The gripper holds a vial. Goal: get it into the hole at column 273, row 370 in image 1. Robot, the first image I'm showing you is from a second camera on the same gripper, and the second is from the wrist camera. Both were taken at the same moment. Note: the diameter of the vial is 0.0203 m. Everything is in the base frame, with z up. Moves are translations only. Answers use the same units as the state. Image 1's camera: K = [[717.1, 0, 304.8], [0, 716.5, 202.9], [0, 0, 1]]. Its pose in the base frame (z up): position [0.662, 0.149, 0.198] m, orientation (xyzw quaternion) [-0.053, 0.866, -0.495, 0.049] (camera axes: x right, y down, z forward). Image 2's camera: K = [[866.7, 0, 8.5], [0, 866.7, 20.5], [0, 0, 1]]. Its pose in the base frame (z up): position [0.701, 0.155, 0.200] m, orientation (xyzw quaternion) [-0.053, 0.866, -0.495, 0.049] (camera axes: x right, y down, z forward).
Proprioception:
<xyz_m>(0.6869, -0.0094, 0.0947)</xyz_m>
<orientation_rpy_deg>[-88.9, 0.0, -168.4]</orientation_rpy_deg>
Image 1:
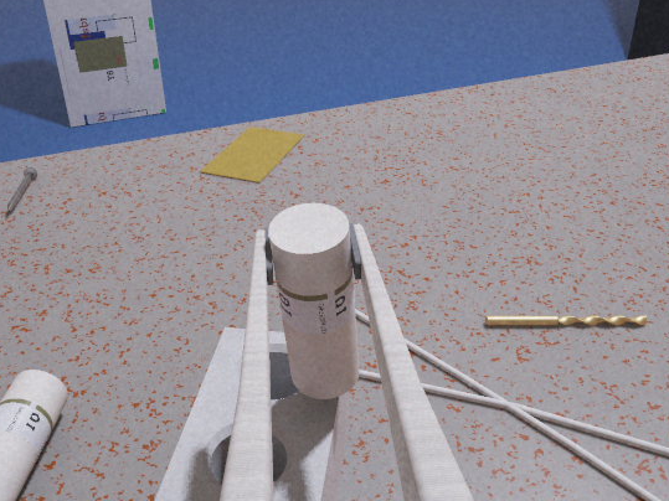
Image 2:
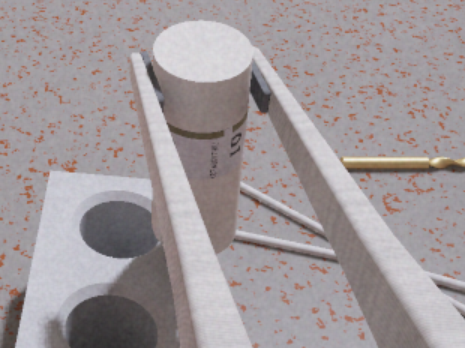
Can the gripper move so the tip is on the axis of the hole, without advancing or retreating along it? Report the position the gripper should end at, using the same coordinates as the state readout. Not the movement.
(0.7047, -0.0183, 0.0947)
